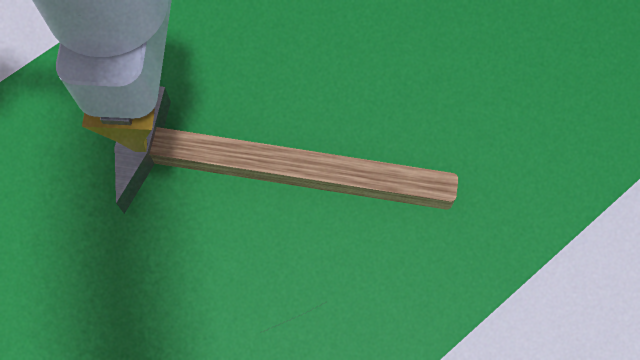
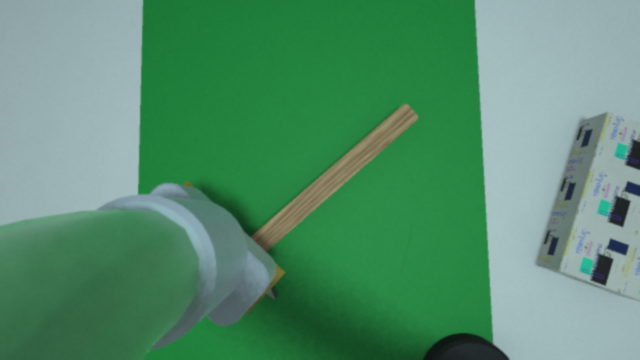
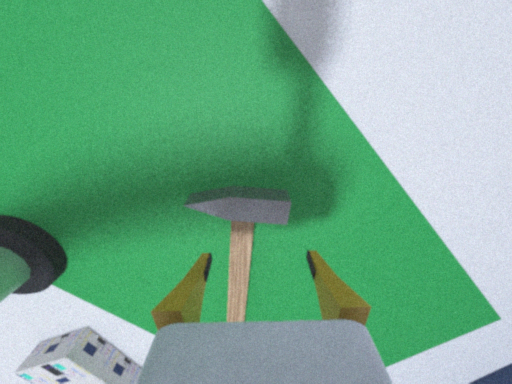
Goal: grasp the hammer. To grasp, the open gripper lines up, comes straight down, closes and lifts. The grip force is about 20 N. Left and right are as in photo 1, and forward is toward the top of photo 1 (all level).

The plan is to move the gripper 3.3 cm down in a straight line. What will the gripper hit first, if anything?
Nothing
